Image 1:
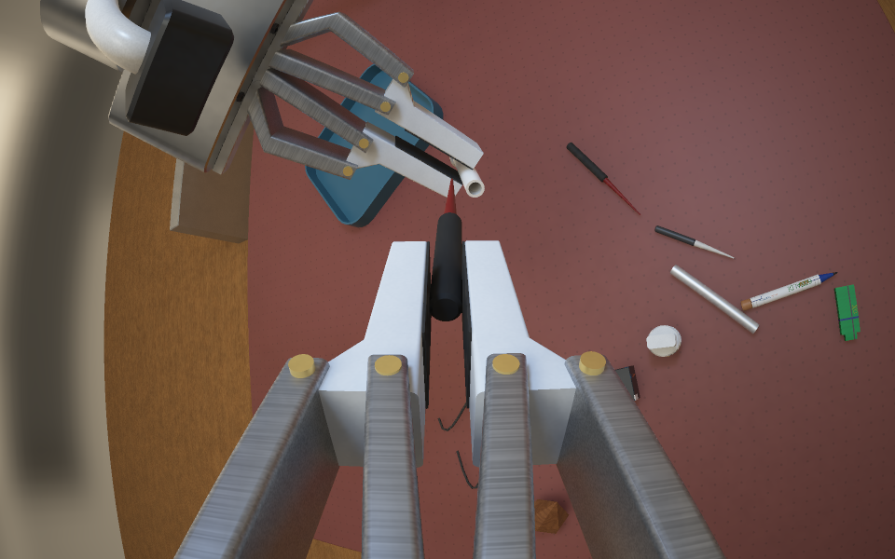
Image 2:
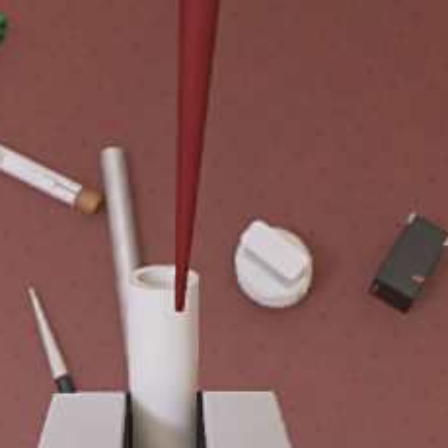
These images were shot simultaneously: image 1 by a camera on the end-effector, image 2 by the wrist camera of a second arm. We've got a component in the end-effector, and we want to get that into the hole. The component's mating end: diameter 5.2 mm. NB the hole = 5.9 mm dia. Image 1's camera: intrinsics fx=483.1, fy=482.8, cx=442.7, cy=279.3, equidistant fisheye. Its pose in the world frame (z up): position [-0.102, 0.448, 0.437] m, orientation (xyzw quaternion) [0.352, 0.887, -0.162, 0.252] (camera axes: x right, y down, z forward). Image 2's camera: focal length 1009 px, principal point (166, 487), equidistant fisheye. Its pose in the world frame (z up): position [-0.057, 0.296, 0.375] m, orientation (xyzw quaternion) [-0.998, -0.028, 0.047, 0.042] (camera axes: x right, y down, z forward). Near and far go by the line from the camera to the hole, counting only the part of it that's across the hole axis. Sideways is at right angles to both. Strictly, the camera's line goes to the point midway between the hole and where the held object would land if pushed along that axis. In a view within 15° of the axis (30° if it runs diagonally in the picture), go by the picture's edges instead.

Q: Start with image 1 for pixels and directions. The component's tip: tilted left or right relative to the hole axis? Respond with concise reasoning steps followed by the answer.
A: Tip at (452, 179)
50 mm back along its center line: (449, 223)
If it were straight, that would be at (467, 224)
The difference has a component of 16.2 px left
At about 2.95 px/mm, that's 16.2 / 2.95 = 5.5 mm
Its back end leans asin(5.5 / 50) = 6° that way, so its tip points right
Final answer: right
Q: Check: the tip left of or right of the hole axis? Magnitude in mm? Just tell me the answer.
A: 7.8 mm left
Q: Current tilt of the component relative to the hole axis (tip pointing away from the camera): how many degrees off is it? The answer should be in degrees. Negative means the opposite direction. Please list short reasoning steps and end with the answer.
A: Tip at (452, 179)
50 mm back along its center line: (449, 223)
If it were straight, that would be at (467, 224)
The difference has a component of 7.5 px toward the camera
At about 2.7 px/mm, that's 7.5 / 2.7 = 2.8 mm
Its back end leans asin(2.8 / 50) = 3° that way, so its tip points away from the camera
Final answer: 3
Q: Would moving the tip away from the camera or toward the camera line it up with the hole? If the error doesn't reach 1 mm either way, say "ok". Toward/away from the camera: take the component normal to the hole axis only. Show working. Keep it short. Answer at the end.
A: Image 1: tip at (452, 179), hole at (475, 188)
Image 2: tip at (179, 310), hole at (162, 277)
Let g be the gap along the axis, d the offset away from image 1's camera, and s the offset to the right in image 1
s ≈ -7.8 mm
In image 1 it looks -7.8 mm out along the axis: 0.35 g + 0.93 d + 0.05 s = -7.8
In image 2 it looks -3.5 mm out along the axis: 0.94 g + 0.29 d + 0.2 s = -3.5
Solving: g = 0.4 mm, d = -8.1 mm
Final answer: away
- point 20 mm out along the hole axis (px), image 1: (482, 204)
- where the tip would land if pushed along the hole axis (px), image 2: (179, 314)
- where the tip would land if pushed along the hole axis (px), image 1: (451, 179)
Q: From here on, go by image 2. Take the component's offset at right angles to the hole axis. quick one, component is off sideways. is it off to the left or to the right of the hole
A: to the right
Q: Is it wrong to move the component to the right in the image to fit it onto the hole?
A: Yes
